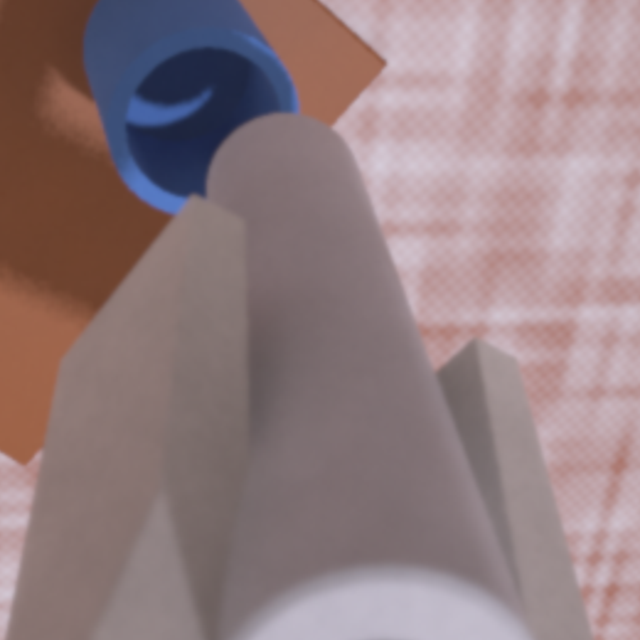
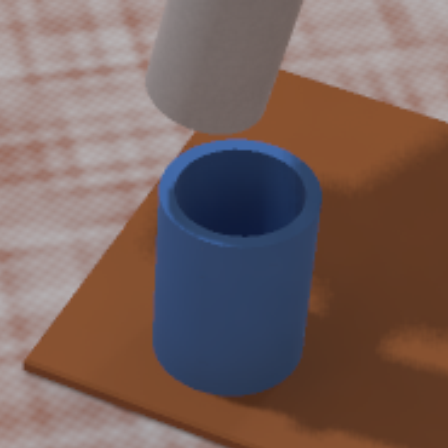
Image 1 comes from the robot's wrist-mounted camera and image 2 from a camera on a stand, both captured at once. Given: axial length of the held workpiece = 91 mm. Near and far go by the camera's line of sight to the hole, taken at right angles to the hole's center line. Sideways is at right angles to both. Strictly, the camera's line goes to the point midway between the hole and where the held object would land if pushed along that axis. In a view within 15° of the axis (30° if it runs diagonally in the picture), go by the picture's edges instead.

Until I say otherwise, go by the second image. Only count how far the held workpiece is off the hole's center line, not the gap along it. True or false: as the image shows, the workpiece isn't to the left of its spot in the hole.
False

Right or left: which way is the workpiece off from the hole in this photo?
It's off to the left.

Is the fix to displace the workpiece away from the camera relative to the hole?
Yes

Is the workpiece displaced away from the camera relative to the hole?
No

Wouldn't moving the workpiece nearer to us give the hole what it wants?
No

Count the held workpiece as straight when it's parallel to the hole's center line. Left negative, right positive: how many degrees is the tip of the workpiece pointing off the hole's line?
-11°

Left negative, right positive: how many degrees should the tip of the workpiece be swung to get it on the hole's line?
11°

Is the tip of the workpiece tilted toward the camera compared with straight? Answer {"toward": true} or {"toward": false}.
{"toward": false}
